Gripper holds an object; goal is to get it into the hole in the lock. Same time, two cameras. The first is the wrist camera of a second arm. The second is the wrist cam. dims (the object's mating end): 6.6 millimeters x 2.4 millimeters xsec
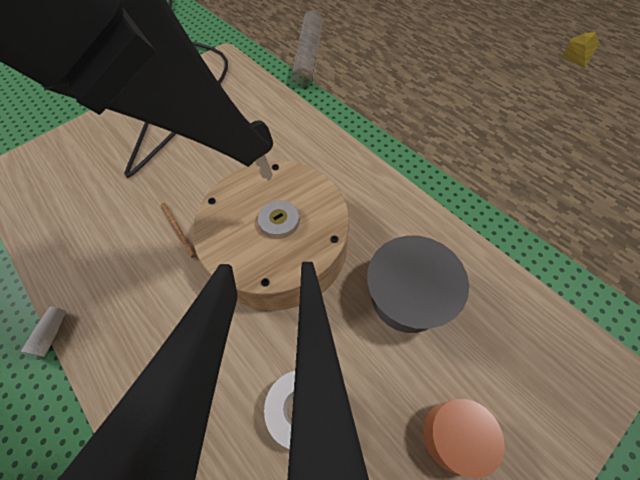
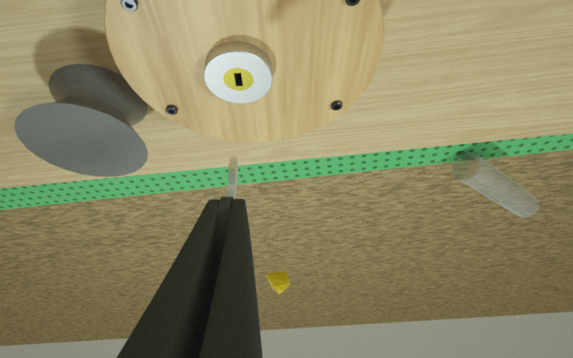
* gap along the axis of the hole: 40 mm
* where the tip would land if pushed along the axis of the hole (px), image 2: x=238, y=79
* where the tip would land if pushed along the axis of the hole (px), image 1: x=278, y=216
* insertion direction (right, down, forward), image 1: [0.03, 0.48, 0.88]
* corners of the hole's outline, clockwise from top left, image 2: x=233, y=72, x=241, y=72, x=243, y=85, x=235, y=86
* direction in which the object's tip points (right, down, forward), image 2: [-0.03, -0.79, 0.61]
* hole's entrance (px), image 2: x=238, y=79
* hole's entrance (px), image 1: x=278, y=216
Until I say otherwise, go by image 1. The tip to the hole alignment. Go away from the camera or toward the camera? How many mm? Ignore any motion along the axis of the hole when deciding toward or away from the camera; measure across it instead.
0 mm
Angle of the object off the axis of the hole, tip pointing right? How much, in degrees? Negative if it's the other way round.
5
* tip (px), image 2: x=233, y=158
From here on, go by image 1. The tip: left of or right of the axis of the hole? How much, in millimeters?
0 mm
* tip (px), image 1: x=268, y=179
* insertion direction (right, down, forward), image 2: [-0.03, -0.85, 0.53]
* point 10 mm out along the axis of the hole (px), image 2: x=237, y=97
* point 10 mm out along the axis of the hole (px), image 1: x=276, y=208
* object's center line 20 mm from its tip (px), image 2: x=230, y=205
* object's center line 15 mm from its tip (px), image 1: x=261, y=162
